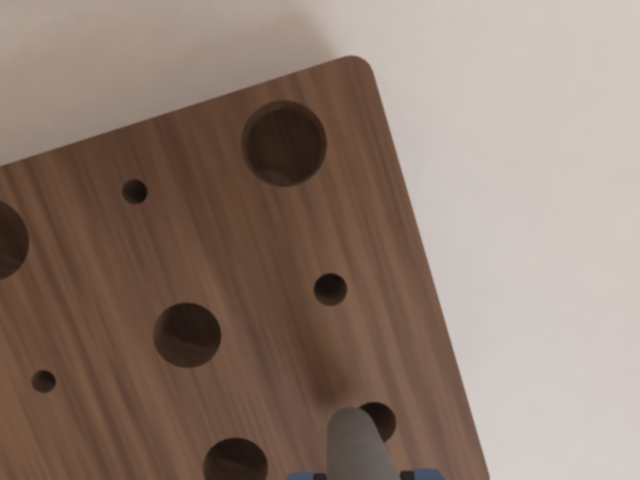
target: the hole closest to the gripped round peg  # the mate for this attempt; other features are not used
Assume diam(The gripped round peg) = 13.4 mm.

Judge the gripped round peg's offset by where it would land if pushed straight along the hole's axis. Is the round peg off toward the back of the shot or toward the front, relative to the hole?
Toward the front
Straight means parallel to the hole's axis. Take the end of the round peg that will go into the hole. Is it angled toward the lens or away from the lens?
Away from the lens
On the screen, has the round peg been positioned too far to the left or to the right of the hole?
It has been positioned too far to the left.
